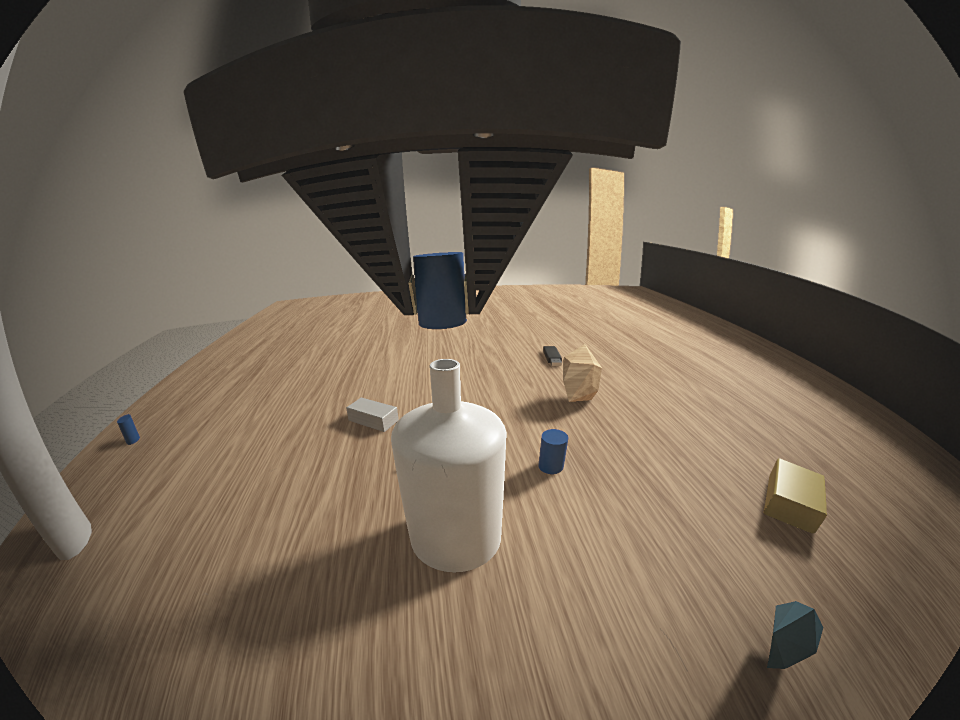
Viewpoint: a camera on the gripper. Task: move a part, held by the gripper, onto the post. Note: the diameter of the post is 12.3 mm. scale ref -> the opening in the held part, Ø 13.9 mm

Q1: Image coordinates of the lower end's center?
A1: (442, 322)

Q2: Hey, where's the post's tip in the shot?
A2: (444, 364)

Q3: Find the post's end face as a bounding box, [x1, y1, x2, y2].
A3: [429, 358, 459, 370]

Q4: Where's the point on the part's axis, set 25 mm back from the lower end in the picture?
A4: (438, 258)

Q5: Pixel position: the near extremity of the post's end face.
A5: (444, 370)

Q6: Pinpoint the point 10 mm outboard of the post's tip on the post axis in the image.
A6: (443, 341)

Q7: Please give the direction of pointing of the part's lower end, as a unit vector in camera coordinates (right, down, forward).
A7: [0.04, 0.93, 0.36]

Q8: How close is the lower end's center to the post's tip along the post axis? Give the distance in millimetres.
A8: 18.0 mm

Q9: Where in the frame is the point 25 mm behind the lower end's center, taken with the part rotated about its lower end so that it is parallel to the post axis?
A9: (440, 258)

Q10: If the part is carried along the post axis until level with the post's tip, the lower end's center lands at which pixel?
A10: (444, 365)
